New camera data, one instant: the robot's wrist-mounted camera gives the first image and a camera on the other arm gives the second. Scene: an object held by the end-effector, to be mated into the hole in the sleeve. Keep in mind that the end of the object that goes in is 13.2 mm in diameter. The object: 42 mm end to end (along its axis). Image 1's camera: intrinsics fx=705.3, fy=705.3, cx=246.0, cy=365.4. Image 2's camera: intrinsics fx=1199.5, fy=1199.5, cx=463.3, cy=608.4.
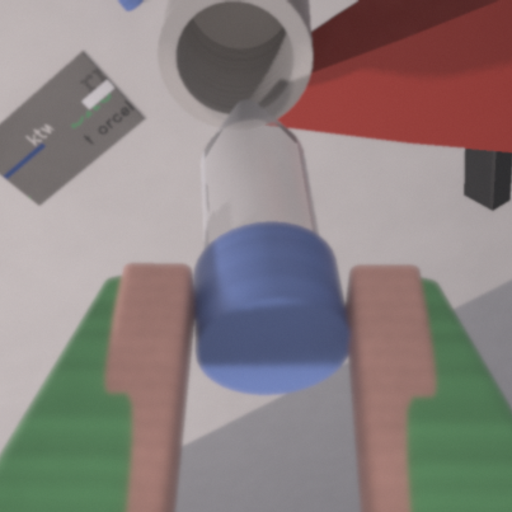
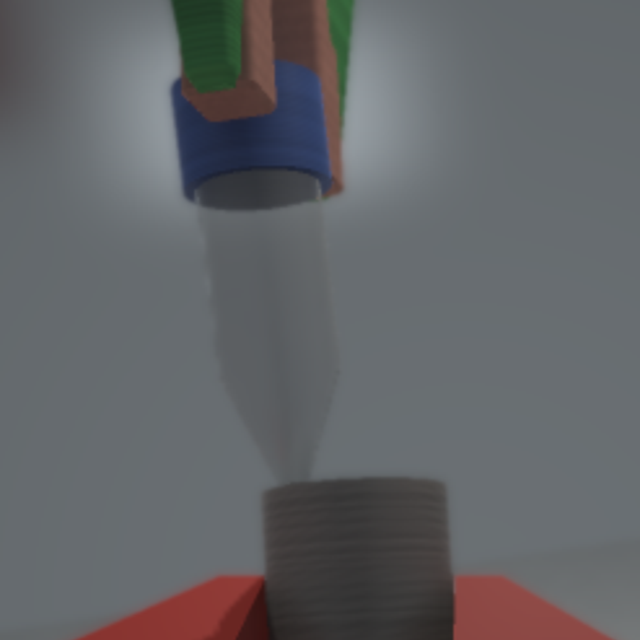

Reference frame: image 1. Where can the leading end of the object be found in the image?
[246, 110]
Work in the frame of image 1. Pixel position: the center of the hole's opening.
[234, 61]
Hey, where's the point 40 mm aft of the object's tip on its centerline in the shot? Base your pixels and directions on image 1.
[272, 337]
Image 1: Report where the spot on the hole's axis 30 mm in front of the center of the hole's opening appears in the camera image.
[223, 209]
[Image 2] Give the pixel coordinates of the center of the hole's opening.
[354, 490]
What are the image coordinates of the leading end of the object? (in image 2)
[293, 483]
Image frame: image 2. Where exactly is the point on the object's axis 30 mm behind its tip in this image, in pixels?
[259, 202]
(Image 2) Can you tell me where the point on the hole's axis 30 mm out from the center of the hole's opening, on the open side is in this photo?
[338, 216]
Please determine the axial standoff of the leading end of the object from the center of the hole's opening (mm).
1.1 mm
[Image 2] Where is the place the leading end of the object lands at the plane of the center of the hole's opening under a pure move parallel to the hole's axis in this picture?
[294, 493]
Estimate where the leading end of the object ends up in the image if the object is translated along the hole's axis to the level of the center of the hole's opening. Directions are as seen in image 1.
[247, 105]
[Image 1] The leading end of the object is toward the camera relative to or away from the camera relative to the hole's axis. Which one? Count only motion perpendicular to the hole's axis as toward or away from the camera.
Away
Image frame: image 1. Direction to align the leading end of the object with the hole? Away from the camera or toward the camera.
Toward
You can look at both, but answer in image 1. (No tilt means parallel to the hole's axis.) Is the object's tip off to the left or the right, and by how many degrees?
The left, 6°
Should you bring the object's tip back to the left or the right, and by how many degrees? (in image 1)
The right, 6°
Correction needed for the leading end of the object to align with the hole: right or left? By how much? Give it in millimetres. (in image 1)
Left, 2.0 mm
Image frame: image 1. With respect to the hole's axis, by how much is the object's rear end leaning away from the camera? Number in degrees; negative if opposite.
2
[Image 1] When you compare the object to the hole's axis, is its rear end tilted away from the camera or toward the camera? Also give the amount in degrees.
Away, 2°
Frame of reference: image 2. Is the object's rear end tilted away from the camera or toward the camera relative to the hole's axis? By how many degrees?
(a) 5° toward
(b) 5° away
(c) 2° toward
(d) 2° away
a
